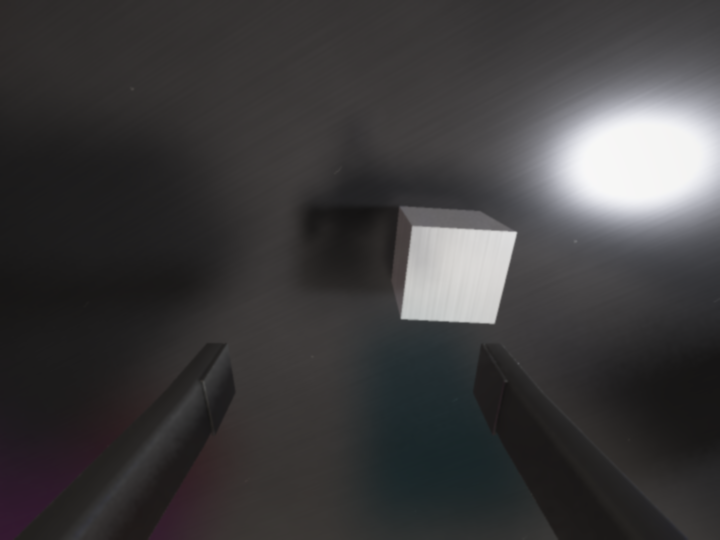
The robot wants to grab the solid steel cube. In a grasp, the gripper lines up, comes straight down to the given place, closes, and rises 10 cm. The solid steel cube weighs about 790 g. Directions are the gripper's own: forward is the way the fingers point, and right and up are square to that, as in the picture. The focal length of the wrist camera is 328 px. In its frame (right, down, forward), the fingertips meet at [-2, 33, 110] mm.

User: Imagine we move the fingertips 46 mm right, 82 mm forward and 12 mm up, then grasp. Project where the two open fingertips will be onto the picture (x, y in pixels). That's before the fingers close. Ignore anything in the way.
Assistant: [364, 255] and [511, 256]

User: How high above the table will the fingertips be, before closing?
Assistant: 16 mm

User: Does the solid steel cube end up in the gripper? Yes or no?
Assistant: Yes
